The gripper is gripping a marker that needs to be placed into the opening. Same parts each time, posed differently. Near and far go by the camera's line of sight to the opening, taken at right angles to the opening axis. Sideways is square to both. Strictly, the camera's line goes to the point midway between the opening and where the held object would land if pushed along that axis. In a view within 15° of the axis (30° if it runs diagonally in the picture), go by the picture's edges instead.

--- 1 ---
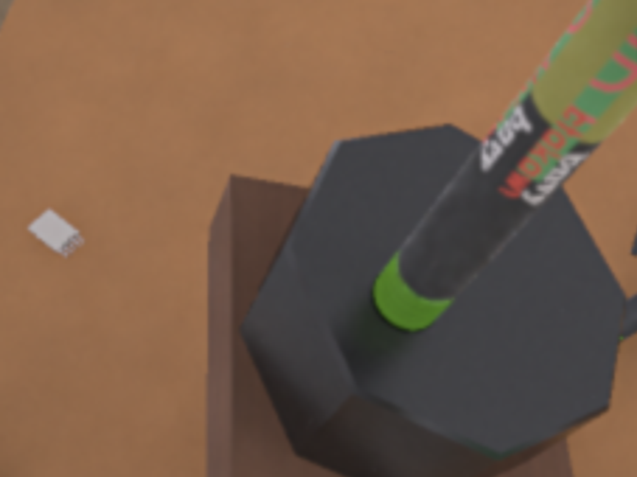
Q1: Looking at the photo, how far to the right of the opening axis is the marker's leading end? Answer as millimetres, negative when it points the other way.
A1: 0.0
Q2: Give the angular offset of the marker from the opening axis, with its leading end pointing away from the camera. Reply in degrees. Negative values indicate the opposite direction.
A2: 0

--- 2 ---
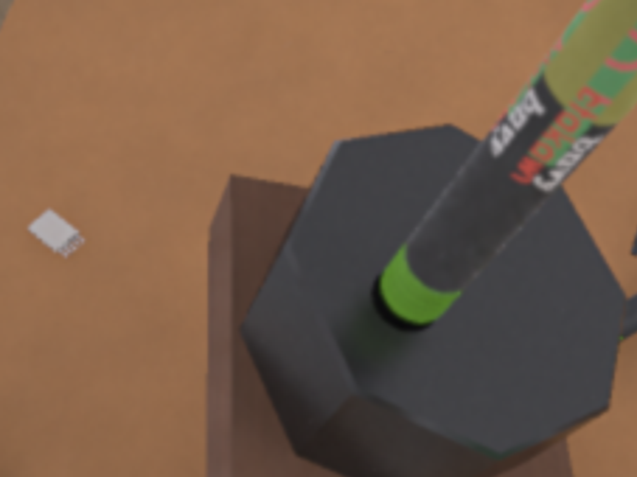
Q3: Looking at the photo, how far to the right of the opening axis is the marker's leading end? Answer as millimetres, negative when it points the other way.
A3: +0.3
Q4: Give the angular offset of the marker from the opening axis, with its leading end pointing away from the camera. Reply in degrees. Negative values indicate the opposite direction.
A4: 0

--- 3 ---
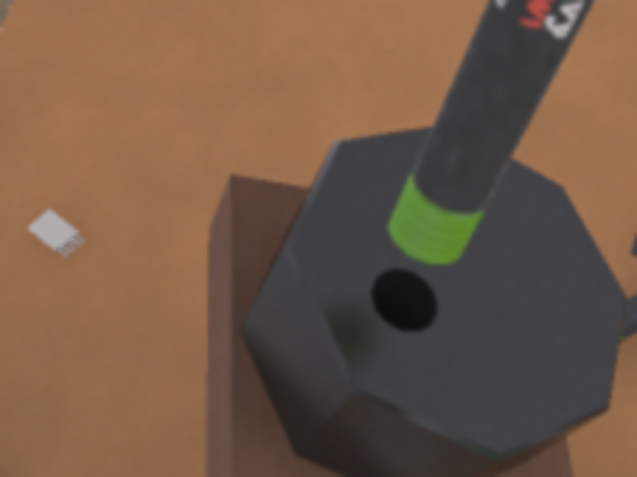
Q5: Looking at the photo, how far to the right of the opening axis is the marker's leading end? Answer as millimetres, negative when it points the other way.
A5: -4.8
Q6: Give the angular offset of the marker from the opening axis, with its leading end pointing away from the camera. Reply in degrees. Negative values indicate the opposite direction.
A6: -13

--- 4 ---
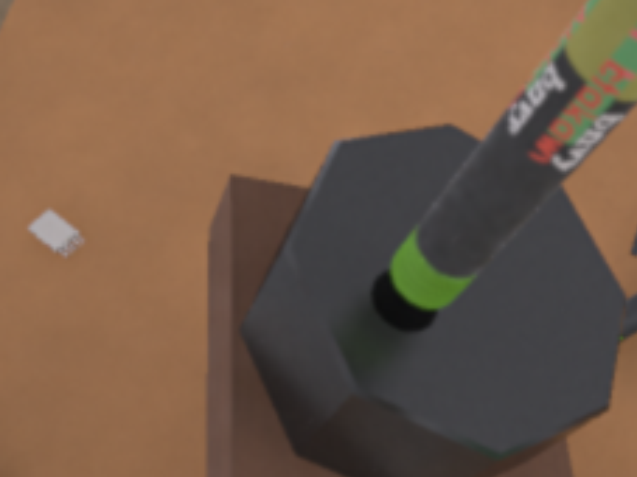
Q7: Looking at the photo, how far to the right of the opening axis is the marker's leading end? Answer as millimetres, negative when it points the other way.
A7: 0.0
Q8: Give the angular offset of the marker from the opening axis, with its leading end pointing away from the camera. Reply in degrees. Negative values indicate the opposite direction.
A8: 0

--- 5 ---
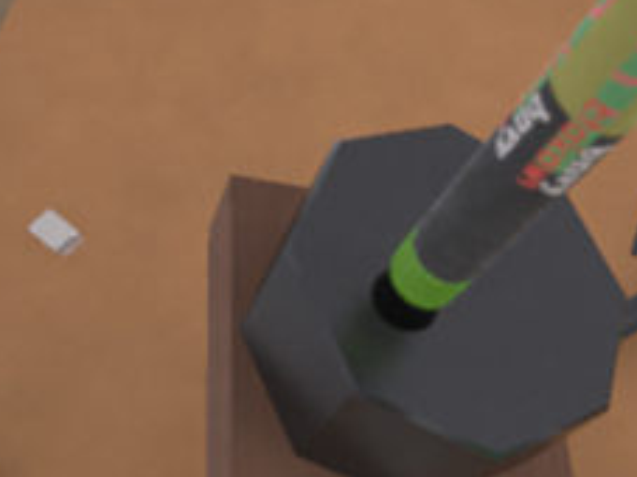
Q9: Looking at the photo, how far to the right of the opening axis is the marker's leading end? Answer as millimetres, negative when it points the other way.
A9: -0.3
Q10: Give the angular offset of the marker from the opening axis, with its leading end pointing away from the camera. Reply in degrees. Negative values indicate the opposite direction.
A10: +7

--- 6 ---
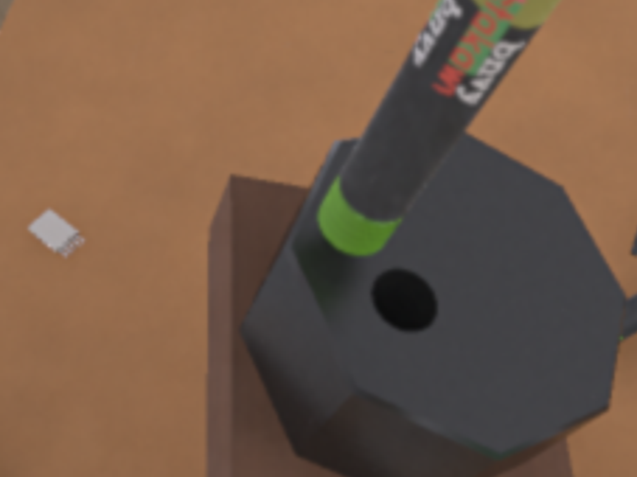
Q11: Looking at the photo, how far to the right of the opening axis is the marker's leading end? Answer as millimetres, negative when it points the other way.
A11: -18.7
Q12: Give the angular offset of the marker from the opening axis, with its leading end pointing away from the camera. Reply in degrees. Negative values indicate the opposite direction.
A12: 0
